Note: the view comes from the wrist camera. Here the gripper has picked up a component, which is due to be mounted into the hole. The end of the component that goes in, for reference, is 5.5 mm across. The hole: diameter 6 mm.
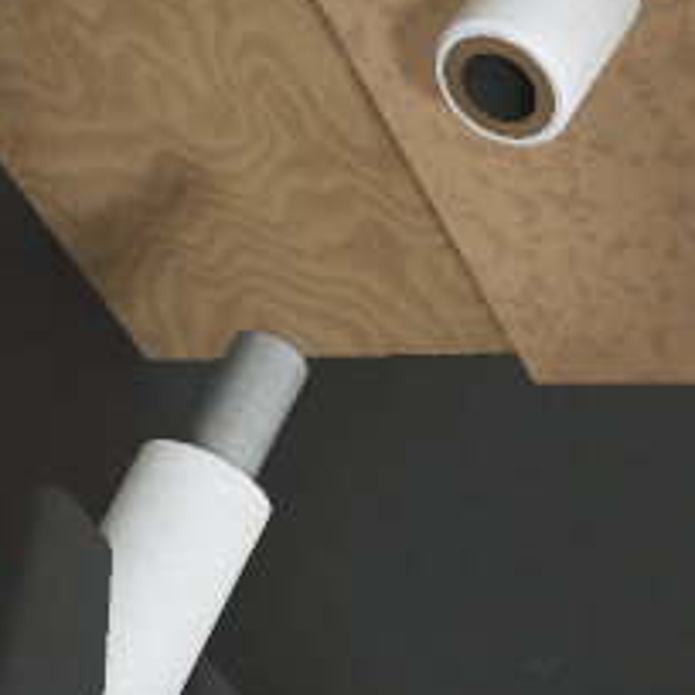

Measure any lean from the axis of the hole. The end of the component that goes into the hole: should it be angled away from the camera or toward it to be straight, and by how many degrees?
Away from the camera, 5°
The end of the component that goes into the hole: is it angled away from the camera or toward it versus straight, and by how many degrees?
Toward the camera, 5°
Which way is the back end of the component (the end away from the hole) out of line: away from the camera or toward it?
Away from the camera
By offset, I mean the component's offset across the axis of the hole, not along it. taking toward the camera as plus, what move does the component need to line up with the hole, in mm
+3.8 mm
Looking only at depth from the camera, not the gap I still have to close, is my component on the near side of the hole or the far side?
It's on the far side.
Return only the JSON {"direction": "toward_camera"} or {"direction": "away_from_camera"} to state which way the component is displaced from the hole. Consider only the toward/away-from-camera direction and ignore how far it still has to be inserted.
{"direction": "away_from_camera"}
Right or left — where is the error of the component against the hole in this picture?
Left
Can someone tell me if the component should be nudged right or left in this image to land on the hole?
It should be nudged right.
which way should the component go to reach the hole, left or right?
right
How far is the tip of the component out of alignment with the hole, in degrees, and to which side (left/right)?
7 degrees, left
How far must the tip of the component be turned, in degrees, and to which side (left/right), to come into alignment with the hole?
7 degrees, right
